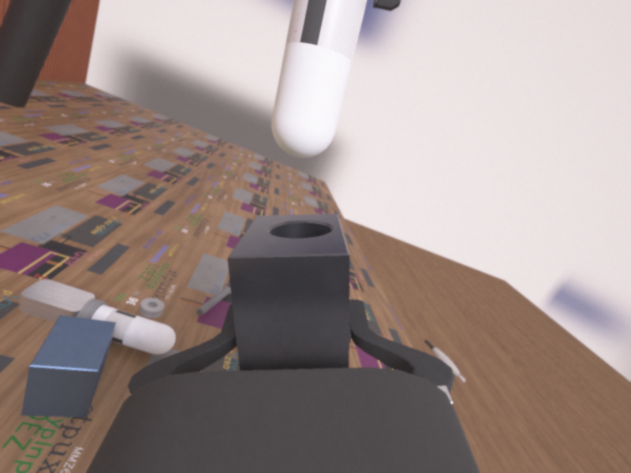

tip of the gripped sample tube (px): (296, 156)
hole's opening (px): (300, 228)
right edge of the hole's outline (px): (331, 227)
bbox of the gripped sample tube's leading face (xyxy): [290, 155, 302, 158]
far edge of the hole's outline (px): (300, 220)
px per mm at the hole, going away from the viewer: 0.6
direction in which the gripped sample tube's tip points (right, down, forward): [-0.23, 0.93, 0.28]
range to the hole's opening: 13.9 cm
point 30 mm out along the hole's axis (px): (297, 155)
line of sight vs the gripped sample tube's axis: 86°
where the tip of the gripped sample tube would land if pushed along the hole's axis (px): (299, 228)
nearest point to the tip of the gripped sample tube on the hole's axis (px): (297, 156)
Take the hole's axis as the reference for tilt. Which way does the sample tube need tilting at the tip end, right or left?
Right
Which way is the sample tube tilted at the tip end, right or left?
Left
